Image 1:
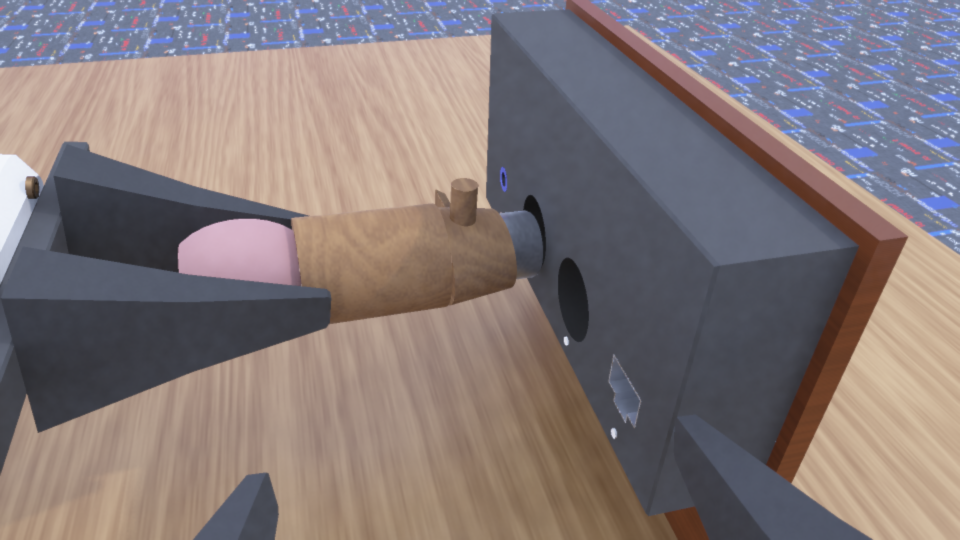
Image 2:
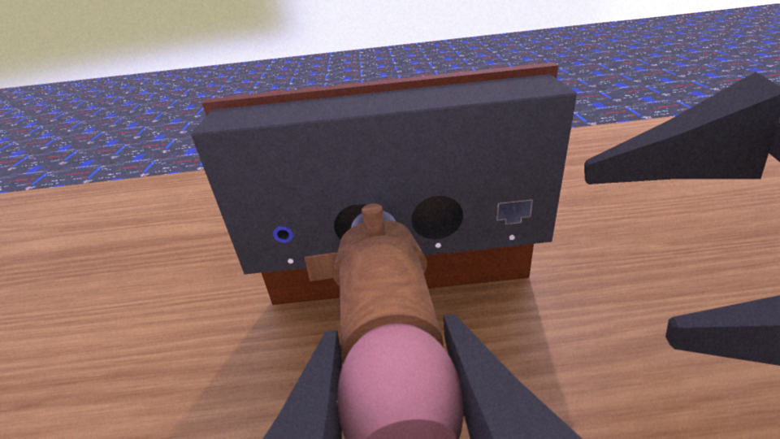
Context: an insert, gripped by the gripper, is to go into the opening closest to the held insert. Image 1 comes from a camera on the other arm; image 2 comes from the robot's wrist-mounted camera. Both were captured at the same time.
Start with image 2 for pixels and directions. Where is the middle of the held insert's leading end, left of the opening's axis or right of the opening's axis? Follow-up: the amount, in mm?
5.0 mm right
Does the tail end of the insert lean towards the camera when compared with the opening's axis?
yes
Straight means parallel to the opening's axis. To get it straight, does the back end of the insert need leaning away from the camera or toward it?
Away from the camera
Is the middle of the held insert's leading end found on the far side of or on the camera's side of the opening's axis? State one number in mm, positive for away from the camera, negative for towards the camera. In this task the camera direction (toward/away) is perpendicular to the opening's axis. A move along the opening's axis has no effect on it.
-0.6
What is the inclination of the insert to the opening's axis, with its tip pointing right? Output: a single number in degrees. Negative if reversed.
-3
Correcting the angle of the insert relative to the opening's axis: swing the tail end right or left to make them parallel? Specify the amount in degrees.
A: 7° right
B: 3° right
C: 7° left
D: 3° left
D
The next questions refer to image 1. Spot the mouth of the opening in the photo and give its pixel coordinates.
[533, 232]
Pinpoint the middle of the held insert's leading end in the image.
[530, 243]
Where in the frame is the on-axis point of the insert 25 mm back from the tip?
[434, 255]
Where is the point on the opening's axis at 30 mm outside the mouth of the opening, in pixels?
[418, 246]
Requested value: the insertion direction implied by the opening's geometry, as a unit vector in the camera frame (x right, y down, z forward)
[0.97, -0.13, 0.20]
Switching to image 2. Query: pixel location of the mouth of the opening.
[360, 226]
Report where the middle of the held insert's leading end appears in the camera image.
[374, 228]
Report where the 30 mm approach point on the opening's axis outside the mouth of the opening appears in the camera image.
[360, 282]
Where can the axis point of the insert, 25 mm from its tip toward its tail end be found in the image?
[380, 271]
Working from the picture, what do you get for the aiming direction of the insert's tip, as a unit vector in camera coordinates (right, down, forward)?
[-0.11, -0.51, 0.85]
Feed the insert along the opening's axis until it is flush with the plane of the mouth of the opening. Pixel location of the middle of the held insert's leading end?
[373, 224]
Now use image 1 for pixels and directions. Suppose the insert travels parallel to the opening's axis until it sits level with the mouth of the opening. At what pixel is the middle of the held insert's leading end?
[539, 242]
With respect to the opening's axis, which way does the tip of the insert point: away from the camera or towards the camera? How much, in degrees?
4° away
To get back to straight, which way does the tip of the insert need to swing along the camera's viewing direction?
Toward the camera
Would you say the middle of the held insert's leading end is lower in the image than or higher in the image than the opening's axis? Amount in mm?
2.8 mm lower
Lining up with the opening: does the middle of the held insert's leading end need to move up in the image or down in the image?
up
